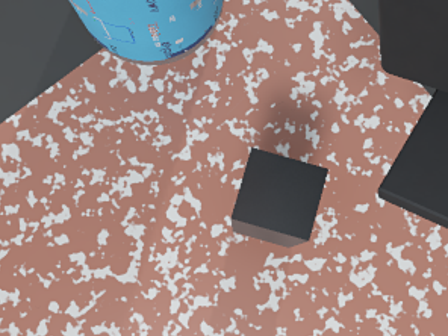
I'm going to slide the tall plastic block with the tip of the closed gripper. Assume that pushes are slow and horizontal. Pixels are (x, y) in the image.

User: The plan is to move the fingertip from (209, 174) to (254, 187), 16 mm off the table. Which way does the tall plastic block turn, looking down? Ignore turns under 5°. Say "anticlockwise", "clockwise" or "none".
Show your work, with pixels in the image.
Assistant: In the image, it goes mostly right.
The center of mass is at (273, 205). Projected to the push's height, it's at (270, 209).
The push's line passes above the center of mass.
Pushing right, above the center of mass, turns it clockwise.
Answer: clockwise
